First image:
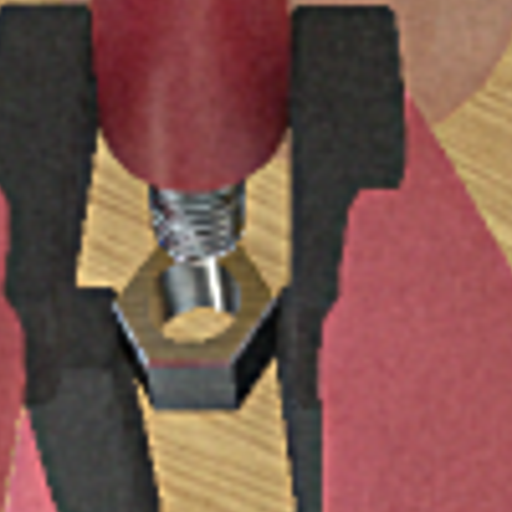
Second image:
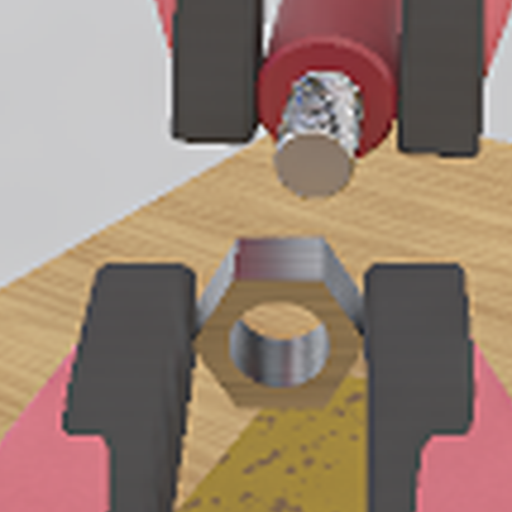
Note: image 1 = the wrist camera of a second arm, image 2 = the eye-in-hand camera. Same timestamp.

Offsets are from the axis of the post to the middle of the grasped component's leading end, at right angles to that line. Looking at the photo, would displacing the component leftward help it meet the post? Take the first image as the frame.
No

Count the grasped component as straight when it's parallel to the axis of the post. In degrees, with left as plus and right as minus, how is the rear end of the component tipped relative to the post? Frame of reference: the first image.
-4°

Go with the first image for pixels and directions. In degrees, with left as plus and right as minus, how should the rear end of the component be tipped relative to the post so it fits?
+4°

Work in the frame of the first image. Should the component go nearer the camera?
Yes

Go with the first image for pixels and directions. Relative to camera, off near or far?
Far

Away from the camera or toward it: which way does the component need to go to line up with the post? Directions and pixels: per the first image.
toward
